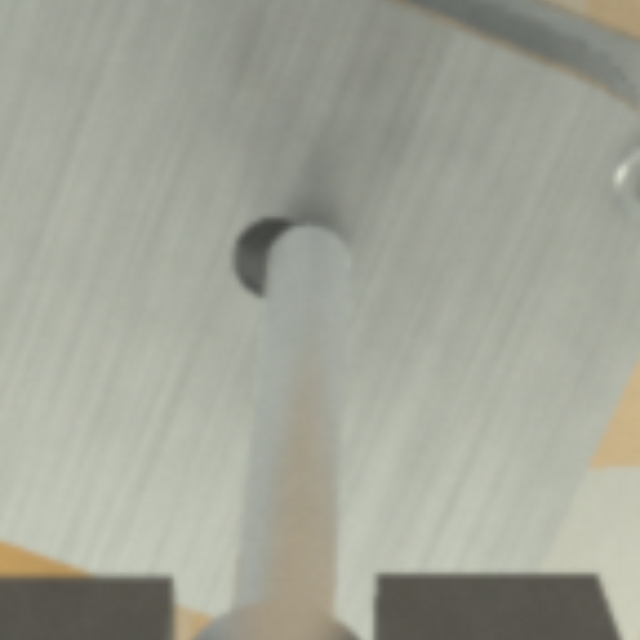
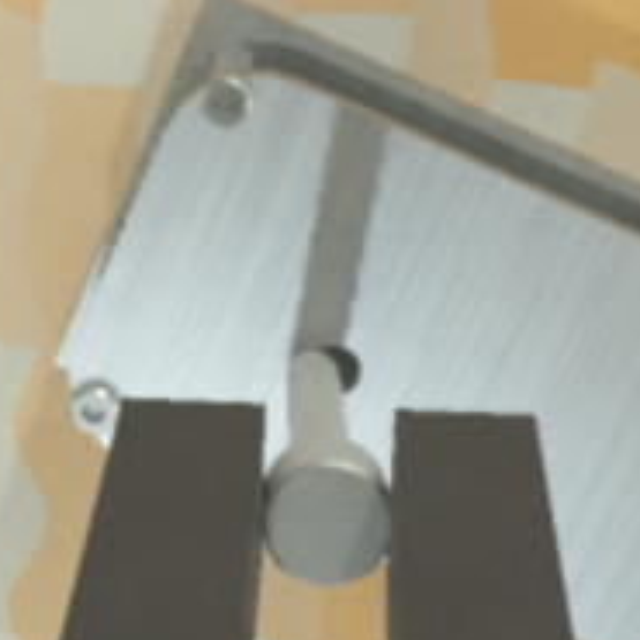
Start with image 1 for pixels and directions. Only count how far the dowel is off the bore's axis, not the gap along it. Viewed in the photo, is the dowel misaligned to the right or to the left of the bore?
Right
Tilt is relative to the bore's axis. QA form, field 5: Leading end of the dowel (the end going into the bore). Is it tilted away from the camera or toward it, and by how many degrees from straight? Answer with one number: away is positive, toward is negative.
-10°
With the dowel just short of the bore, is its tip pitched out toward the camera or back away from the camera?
Out toward the camera
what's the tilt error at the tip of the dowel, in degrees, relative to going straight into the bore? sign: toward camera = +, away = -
+10°
